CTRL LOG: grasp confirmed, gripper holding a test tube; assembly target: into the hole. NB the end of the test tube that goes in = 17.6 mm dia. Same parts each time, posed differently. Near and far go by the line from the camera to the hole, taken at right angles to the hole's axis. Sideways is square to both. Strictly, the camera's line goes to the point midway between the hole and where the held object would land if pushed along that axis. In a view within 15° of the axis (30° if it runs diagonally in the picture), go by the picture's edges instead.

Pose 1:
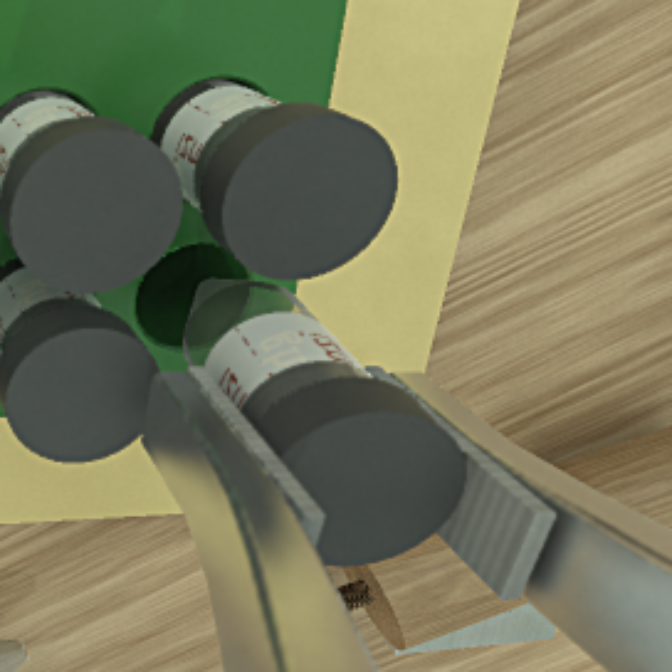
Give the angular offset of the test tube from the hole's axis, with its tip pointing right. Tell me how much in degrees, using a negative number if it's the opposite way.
4
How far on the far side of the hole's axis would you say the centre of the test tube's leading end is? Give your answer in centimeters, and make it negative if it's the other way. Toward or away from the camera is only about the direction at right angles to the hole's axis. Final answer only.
0.0
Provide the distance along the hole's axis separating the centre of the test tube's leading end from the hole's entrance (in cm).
0.2 cm

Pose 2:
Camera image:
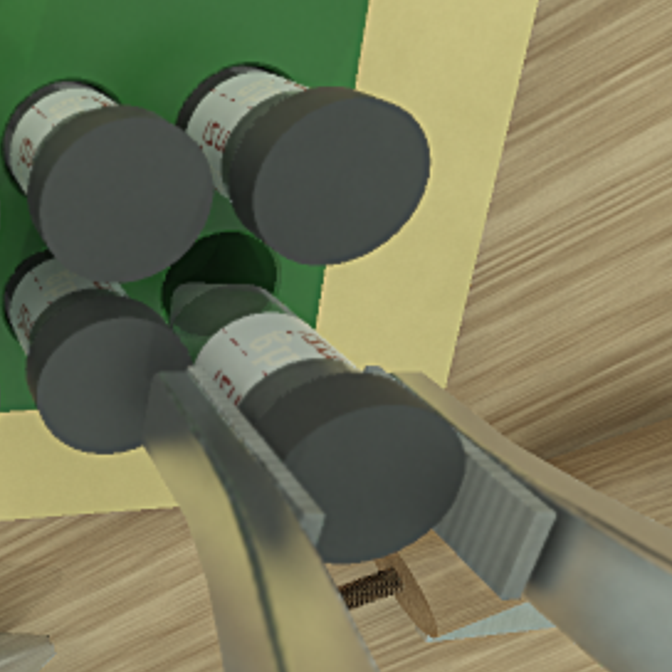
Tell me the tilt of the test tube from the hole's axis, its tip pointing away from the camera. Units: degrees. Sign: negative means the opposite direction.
0
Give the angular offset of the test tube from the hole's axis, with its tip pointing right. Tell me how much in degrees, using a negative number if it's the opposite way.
0
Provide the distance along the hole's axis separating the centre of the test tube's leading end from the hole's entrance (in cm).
0.2 cm

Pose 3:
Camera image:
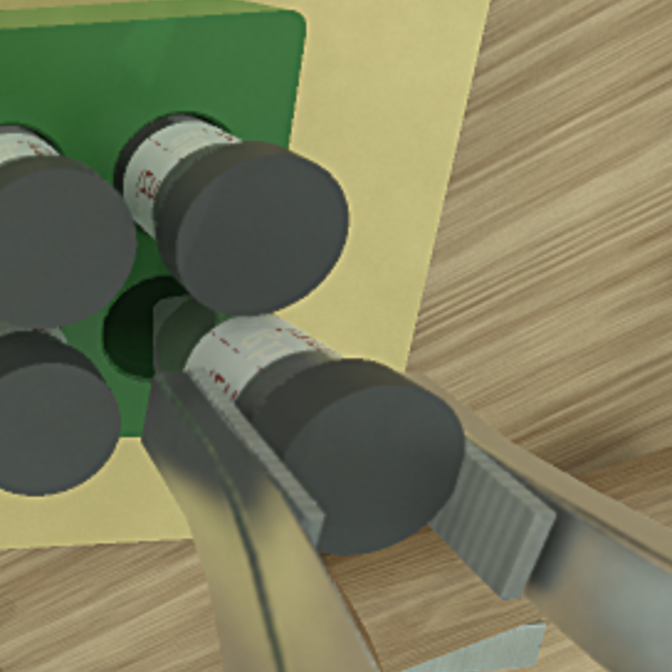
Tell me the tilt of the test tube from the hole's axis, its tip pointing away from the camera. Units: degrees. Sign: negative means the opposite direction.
1
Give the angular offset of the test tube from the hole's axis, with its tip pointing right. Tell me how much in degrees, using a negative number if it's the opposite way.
-5
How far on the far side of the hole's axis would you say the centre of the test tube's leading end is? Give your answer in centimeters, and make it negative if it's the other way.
-0.2
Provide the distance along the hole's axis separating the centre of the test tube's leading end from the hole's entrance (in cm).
0.0 cm

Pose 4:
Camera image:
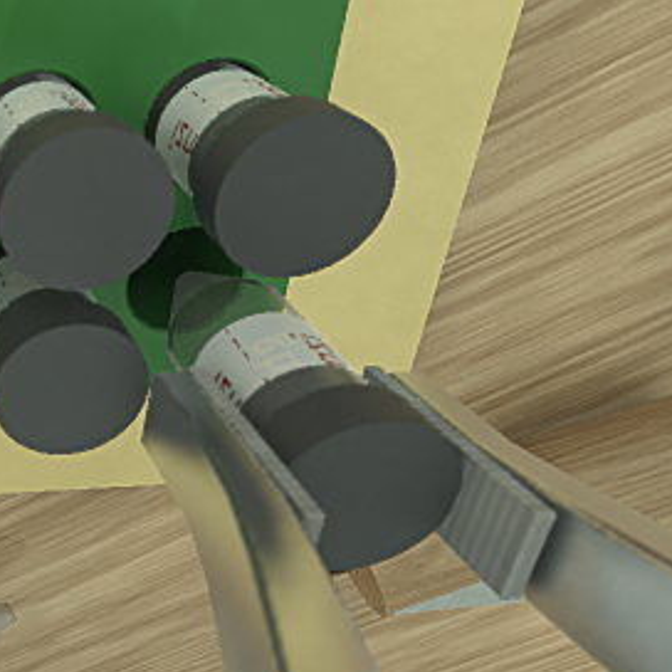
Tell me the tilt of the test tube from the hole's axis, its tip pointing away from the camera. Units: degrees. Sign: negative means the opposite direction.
0
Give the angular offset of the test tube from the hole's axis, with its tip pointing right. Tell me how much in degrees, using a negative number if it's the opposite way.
0
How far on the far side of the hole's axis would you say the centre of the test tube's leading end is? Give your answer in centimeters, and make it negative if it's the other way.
0.0
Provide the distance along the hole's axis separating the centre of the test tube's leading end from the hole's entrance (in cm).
0.1 cm

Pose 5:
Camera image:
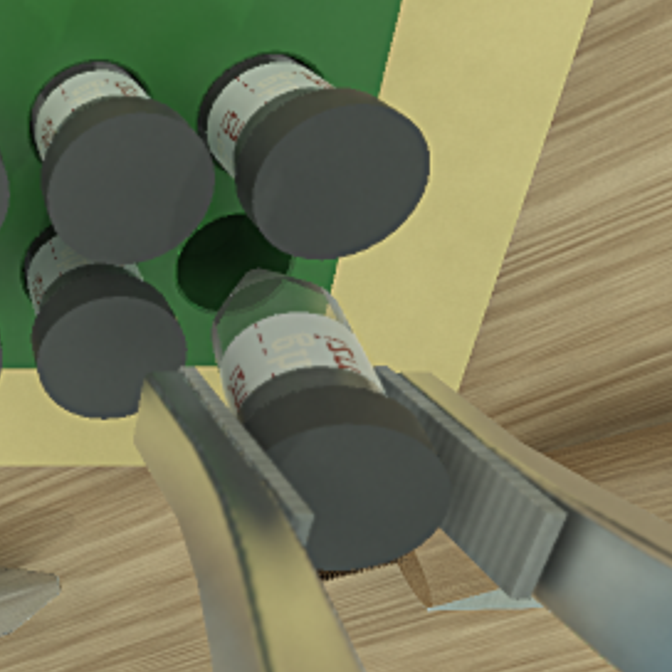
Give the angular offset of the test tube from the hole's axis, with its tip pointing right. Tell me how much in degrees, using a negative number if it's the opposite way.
7
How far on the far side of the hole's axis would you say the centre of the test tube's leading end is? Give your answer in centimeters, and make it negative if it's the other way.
-0.2
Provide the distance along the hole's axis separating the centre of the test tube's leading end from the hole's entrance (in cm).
1.0 cm

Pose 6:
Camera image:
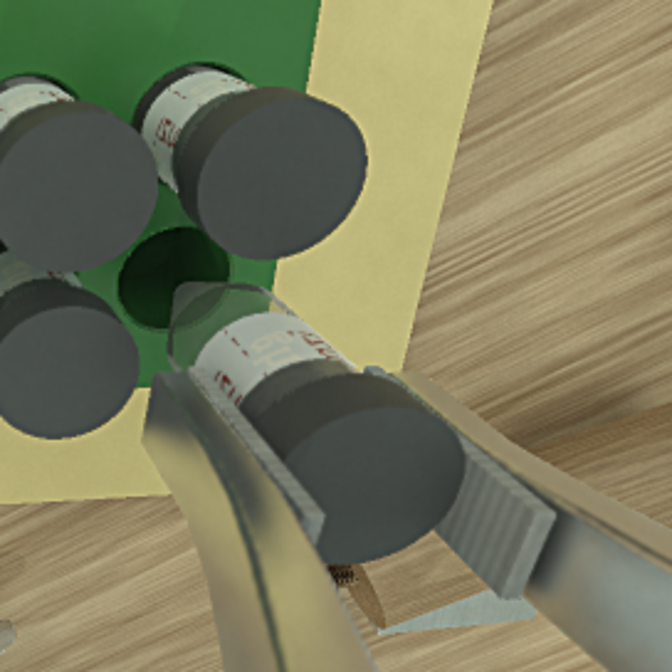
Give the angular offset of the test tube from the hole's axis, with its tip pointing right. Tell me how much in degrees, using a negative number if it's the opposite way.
0
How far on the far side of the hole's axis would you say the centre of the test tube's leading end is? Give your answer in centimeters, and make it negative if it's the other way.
0.0
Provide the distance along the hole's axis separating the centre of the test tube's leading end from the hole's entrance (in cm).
0.6 cm

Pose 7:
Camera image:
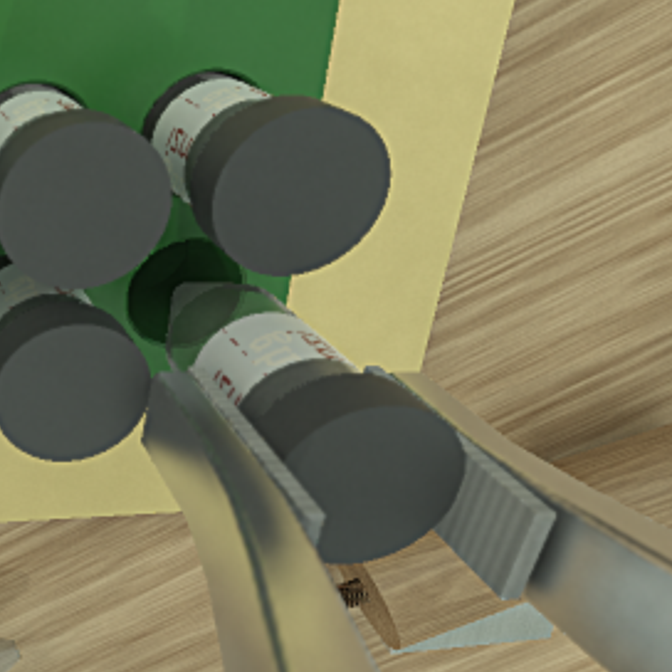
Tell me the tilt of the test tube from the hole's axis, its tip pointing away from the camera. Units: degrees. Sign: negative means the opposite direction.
0
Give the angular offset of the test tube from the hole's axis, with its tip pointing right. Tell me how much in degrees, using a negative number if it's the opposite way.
0
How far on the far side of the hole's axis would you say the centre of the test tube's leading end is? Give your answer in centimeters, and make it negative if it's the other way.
0.0
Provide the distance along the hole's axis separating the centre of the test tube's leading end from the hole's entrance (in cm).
0.0 cm

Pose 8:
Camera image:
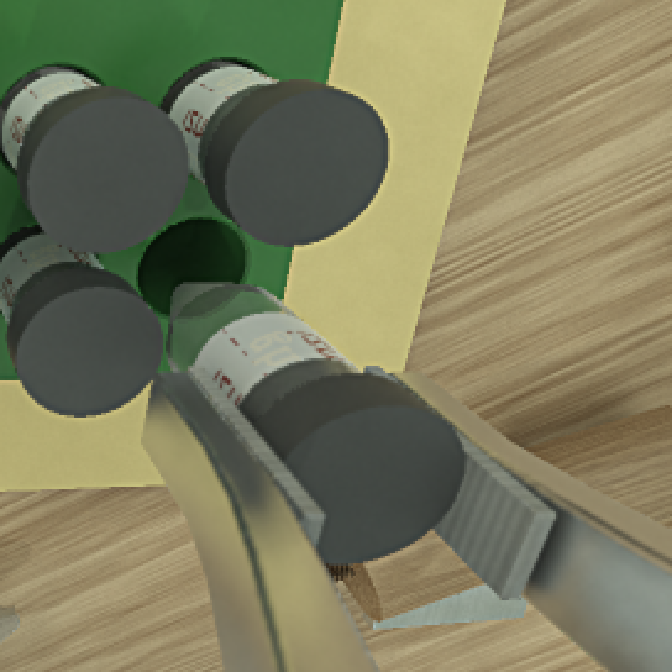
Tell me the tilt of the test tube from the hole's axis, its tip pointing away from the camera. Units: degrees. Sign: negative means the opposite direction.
0
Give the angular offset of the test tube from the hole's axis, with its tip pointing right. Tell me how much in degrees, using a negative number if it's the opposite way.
0
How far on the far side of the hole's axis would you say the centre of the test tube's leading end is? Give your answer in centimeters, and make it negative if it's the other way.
-0.4
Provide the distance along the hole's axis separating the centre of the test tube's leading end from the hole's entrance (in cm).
1.1 cm
